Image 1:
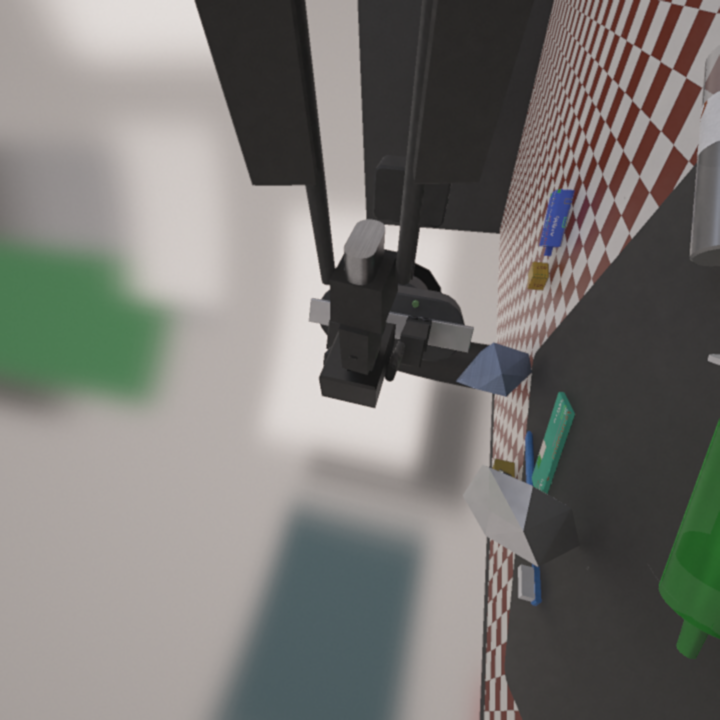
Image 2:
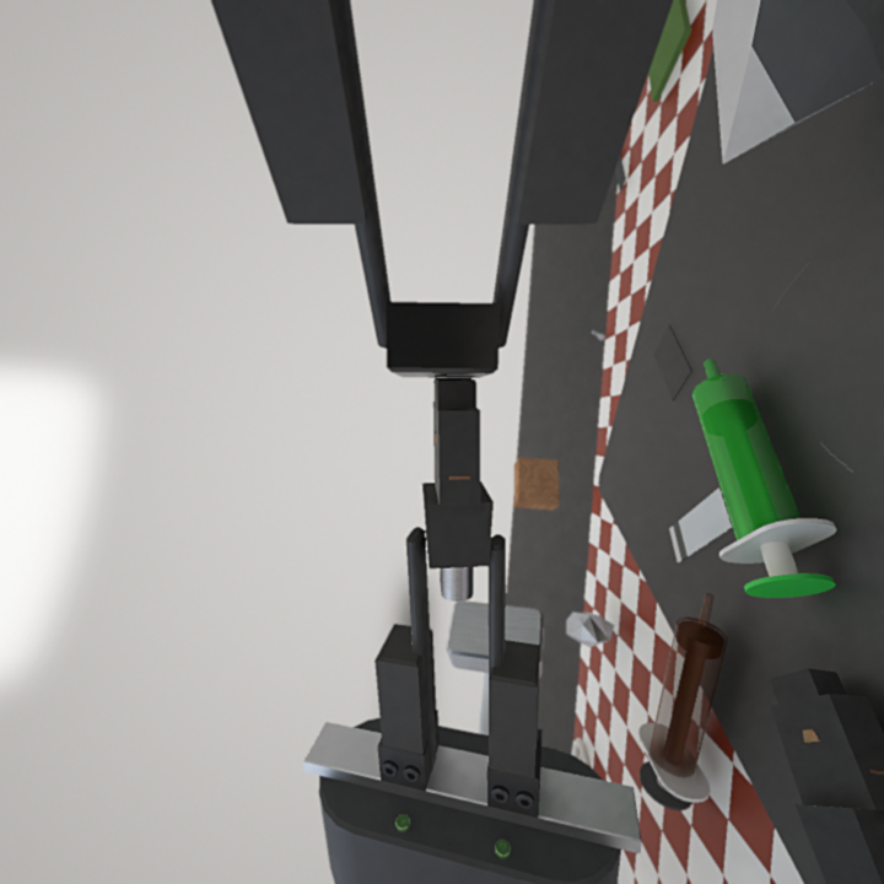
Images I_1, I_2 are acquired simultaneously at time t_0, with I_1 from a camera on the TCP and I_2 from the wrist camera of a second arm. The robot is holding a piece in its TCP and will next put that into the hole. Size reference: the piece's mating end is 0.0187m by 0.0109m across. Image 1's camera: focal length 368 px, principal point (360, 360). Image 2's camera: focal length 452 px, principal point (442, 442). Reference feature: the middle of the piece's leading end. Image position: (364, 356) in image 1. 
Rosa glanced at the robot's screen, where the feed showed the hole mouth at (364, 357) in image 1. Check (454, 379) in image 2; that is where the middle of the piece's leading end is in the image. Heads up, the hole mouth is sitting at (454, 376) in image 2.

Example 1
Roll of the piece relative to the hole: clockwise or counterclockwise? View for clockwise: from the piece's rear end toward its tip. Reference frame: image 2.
Clockwise

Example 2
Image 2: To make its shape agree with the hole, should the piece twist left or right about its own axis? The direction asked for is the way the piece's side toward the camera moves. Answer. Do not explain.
Left

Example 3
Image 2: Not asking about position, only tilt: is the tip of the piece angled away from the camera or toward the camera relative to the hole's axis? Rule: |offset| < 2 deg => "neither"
Toward

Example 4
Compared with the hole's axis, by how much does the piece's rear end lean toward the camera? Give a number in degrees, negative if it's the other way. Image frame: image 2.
-4

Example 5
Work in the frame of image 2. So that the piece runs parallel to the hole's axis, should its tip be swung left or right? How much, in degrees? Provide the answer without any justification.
Right, 1 deg

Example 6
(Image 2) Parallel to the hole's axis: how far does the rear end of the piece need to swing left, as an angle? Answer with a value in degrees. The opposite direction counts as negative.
+1
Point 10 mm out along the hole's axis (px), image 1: (364, 342)
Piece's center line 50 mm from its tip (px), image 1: (364, 272)
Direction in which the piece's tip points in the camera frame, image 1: [0.01, 0.55, 0.83]
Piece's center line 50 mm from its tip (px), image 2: (455, 543)
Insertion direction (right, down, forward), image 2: [0.01, -0.99, -0.11]
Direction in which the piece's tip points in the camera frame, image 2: [-0.01, -0.98, -0.18]
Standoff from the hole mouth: 0.0007 m
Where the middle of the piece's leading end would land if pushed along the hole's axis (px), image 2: (454, 376)
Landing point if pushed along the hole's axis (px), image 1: (364, 357)

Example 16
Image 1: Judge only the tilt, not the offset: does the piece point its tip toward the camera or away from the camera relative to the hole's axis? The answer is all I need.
Away
